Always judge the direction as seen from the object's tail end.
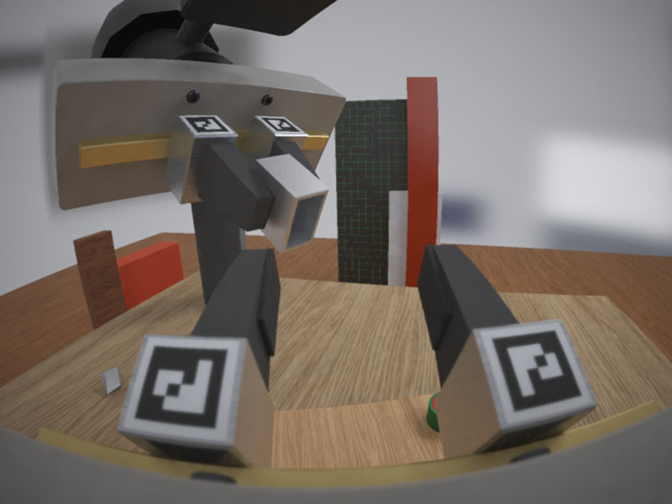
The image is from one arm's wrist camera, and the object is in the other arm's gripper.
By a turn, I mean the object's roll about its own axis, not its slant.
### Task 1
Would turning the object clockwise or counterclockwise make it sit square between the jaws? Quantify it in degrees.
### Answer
counterclockwise, 7 degrees
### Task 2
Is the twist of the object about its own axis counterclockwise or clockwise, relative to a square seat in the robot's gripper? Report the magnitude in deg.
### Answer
clockwise, 7 degrees
